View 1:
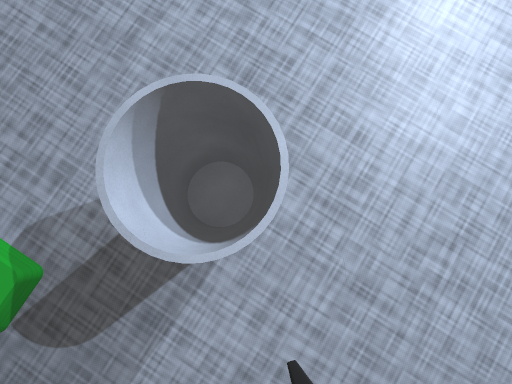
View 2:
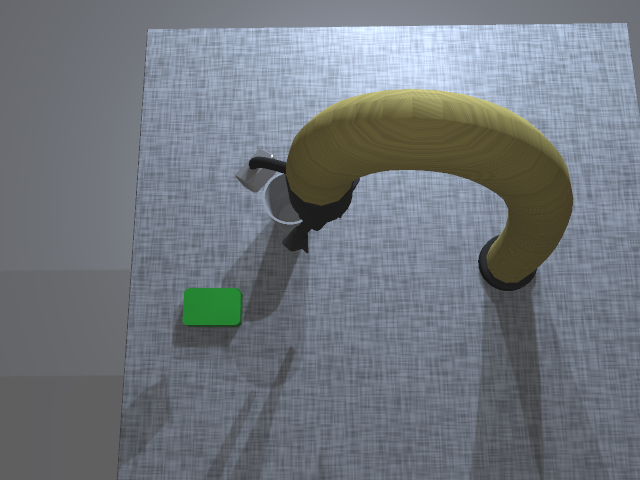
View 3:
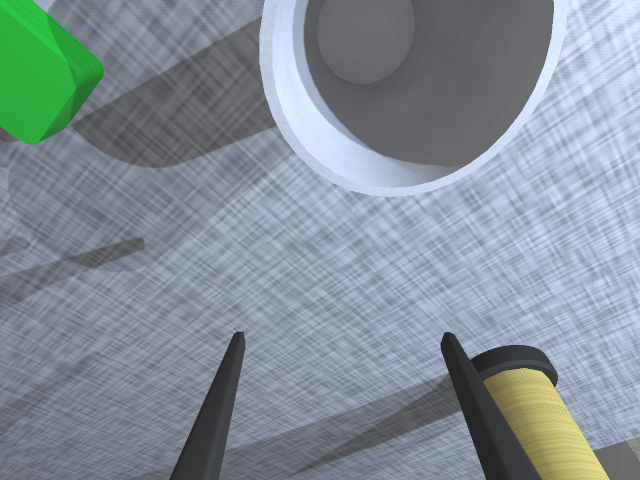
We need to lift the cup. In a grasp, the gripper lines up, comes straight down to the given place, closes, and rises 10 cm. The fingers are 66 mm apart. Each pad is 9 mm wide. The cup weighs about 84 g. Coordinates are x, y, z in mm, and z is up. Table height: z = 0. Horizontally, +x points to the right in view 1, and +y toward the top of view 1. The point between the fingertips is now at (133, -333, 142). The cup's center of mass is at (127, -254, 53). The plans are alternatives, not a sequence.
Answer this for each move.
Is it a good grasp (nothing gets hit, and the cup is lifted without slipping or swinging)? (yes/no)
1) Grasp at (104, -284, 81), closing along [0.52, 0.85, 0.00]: yes
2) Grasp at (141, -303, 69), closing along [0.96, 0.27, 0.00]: no
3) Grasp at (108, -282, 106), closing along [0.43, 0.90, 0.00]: yes
